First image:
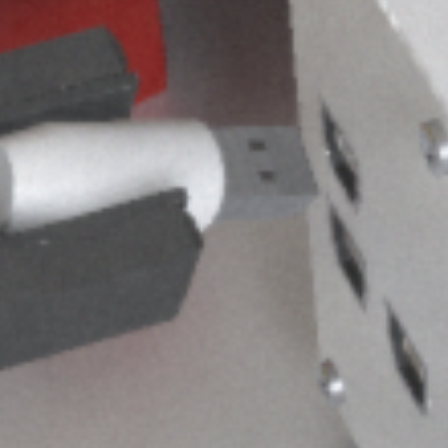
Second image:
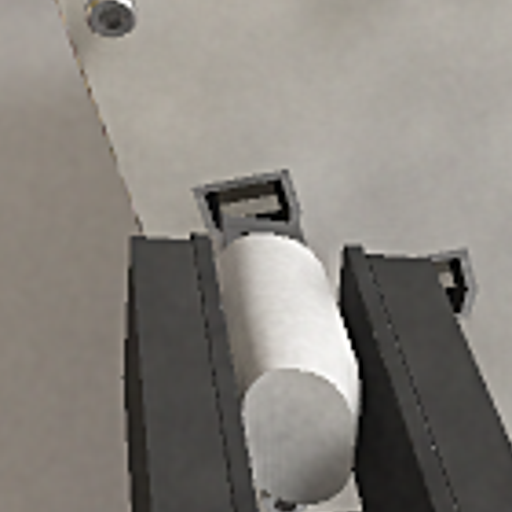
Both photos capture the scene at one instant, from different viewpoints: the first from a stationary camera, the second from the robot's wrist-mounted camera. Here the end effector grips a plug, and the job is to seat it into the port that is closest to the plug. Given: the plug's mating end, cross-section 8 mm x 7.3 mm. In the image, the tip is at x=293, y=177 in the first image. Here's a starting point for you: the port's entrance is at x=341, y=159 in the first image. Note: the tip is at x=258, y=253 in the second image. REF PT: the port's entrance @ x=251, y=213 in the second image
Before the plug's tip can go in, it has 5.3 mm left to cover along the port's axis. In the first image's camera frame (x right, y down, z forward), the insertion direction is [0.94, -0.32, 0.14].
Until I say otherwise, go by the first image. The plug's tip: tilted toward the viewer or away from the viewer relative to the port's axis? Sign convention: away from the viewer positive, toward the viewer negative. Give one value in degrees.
21.4

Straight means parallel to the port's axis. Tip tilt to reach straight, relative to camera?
21.4° toward the camera.

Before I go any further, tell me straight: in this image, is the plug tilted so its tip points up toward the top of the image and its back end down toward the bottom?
No

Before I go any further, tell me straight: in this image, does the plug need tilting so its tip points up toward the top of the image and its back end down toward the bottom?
Yes

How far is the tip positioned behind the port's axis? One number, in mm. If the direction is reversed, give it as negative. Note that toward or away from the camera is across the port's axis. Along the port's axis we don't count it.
0

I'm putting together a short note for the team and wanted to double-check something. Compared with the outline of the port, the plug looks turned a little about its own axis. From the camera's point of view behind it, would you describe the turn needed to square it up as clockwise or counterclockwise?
Counterclockwise

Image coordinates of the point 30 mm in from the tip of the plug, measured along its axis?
x=36, y=186

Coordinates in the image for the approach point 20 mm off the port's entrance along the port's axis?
x=159, y=220

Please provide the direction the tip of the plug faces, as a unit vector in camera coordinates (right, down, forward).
[0.88, -0.04, 0.47]

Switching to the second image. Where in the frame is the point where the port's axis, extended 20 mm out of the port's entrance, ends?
x=282, y=376

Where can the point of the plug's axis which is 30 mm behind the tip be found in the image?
x=289, y=400

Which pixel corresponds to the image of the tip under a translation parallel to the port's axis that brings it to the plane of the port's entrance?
x=251, y=214

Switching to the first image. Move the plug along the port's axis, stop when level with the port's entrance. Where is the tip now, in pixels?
x=341, y=161
